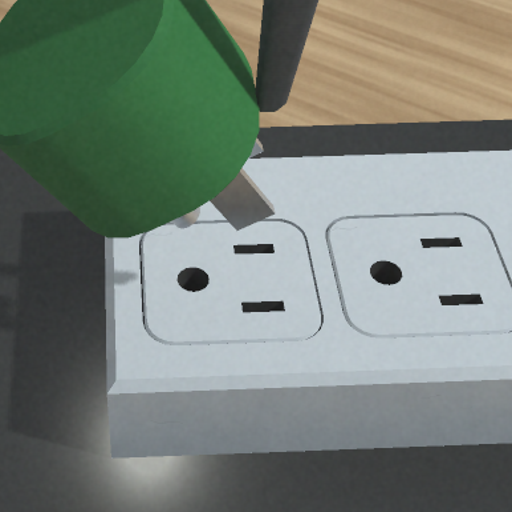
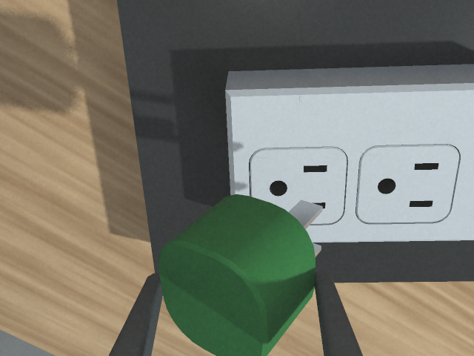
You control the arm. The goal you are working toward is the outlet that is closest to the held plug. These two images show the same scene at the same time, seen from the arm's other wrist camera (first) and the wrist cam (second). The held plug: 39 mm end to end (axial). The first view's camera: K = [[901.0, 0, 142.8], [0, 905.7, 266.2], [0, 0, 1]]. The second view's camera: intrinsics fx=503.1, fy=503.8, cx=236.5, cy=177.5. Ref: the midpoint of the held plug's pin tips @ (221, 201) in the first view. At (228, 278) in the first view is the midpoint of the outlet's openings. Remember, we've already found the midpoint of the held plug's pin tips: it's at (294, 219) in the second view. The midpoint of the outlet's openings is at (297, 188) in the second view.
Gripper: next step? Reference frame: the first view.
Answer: Tilt the held plug's rear end 32° to the right and 9° further from the camera, pivoting on its tip. Shift the held plug 2.1 mm to the right. Then slide it straight in.
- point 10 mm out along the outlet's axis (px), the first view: (231, 237)
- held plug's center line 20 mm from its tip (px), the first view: (150, 123)
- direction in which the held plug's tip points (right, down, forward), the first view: [0.55, 0.49, 0.68]
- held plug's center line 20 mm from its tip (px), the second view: (255, 259)
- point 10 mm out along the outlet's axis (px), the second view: (300, 204)
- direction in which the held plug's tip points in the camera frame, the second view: [0.57, -0.44, 0.70]
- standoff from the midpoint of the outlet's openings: 18.0 mm
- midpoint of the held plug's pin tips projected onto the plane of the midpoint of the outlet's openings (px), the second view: (290, 188)
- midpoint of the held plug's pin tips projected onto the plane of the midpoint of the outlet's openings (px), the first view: (215, 278)
